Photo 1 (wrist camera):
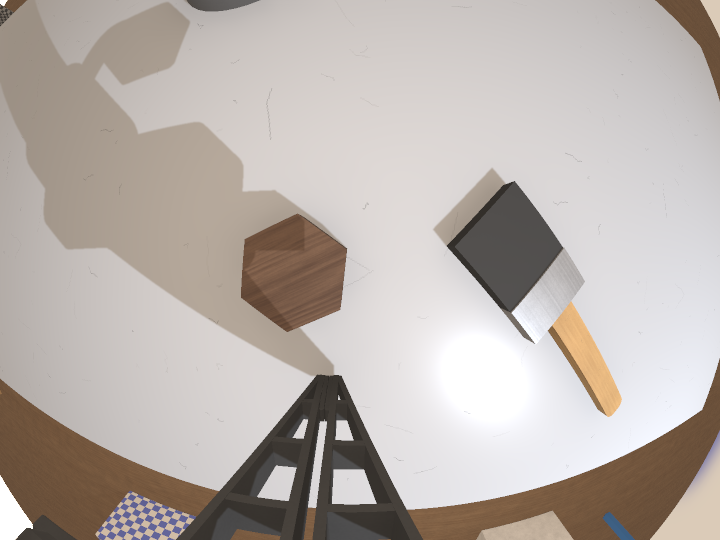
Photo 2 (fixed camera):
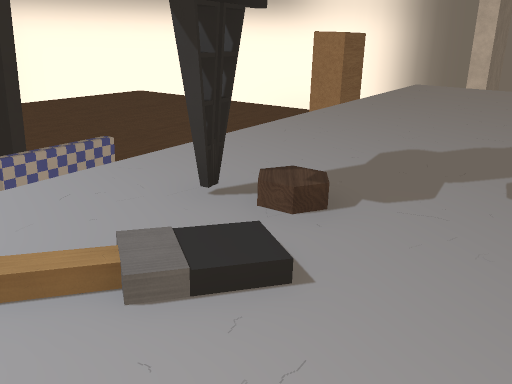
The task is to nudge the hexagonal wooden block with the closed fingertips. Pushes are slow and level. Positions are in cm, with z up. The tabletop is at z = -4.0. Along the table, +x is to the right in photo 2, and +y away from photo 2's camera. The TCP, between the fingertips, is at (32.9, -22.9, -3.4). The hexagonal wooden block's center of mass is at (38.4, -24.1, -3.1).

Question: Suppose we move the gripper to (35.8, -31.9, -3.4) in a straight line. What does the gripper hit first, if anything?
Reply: The paintbrush
